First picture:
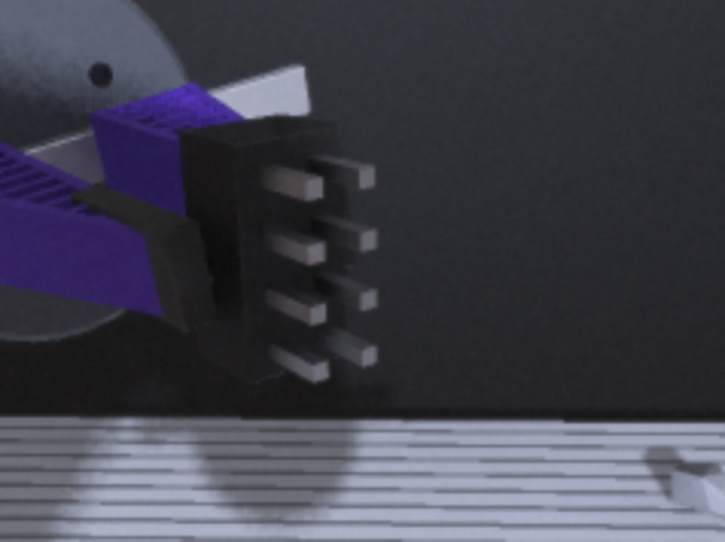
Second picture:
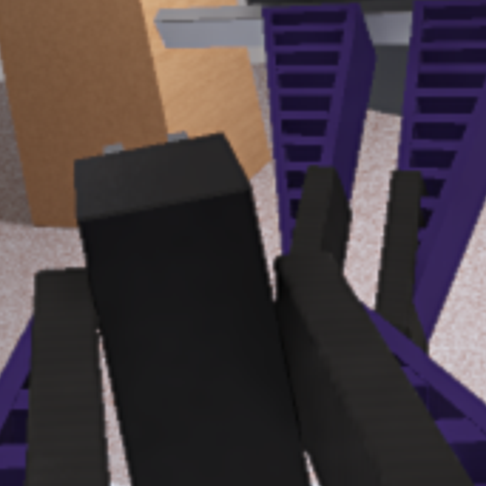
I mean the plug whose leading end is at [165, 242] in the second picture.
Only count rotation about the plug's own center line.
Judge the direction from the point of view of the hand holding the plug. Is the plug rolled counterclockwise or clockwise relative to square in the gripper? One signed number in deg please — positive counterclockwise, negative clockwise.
7

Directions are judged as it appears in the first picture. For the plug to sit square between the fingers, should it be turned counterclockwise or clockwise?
Counterclockwise

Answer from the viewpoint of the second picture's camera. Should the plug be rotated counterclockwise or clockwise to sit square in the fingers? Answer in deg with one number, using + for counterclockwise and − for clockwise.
-7

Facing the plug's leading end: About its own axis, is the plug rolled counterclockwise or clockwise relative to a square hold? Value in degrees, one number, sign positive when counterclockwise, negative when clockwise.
-7
